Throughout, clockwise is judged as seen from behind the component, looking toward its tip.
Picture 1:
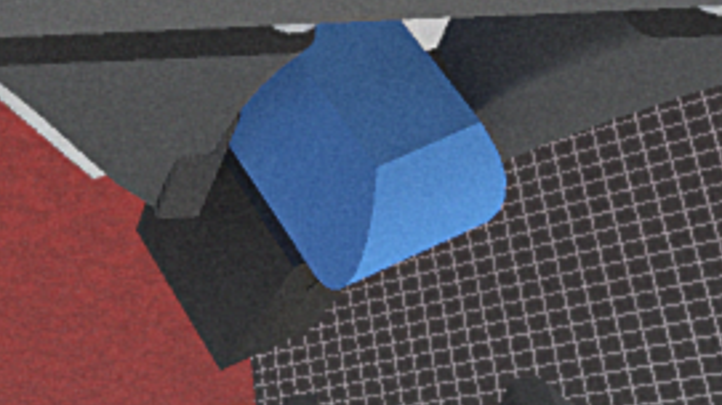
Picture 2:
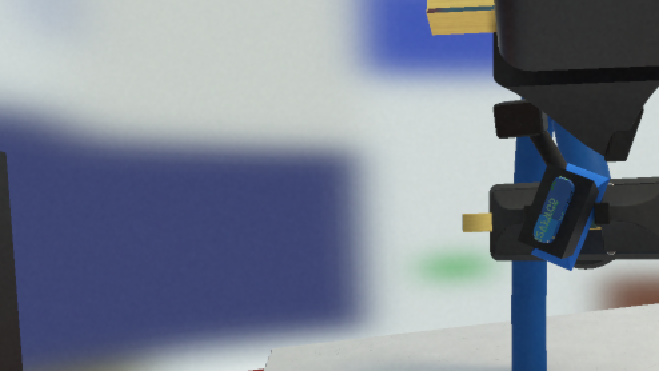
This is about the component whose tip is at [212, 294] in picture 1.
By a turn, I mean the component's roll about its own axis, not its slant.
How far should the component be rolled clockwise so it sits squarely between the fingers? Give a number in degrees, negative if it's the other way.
24
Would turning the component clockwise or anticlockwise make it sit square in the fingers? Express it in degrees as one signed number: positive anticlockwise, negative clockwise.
-24
